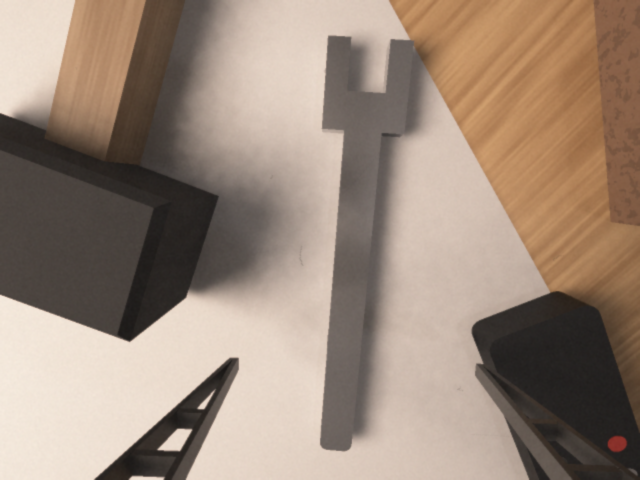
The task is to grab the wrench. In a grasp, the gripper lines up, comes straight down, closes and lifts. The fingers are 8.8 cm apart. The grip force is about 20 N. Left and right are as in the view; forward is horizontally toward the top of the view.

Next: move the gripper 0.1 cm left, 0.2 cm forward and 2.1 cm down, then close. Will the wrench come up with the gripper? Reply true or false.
true
